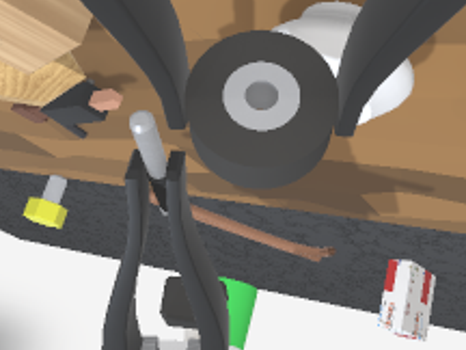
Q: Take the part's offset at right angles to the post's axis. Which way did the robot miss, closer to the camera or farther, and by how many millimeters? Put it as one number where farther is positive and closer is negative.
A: -7.7 mm
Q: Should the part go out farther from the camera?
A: Yes
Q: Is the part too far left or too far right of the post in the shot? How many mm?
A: Right, 31.6 mm
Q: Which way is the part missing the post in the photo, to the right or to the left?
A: It's missing it to the right.
